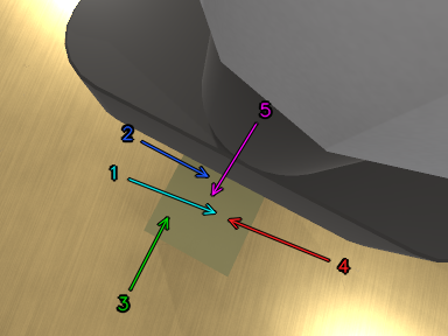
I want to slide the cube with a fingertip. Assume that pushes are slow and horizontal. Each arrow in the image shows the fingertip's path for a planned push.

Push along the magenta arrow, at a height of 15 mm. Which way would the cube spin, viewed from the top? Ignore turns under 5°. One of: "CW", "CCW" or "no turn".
no turn
